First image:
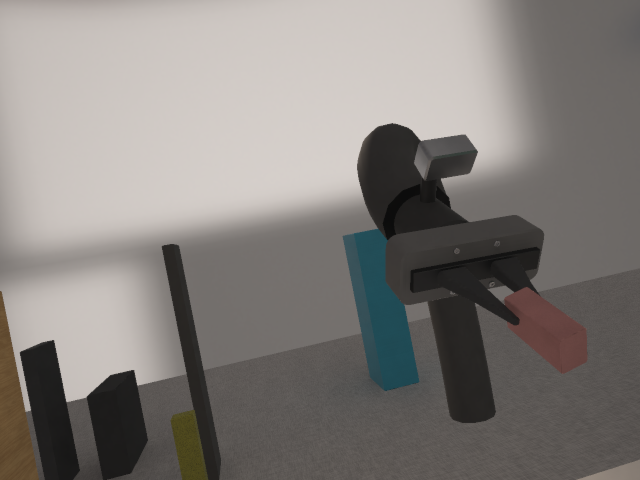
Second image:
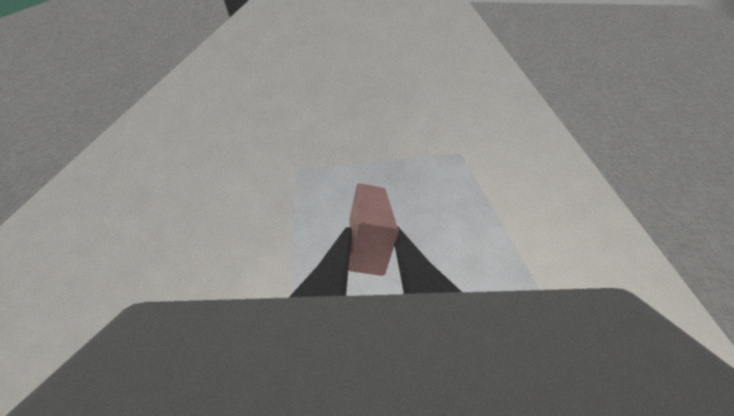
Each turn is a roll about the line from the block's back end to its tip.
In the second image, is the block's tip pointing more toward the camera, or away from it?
Away
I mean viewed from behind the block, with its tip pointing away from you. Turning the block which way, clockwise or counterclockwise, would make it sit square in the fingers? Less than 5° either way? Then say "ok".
Counterclockwise
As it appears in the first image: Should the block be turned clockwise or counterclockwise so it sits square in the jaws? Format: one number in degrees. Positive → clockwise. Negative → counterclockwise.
14
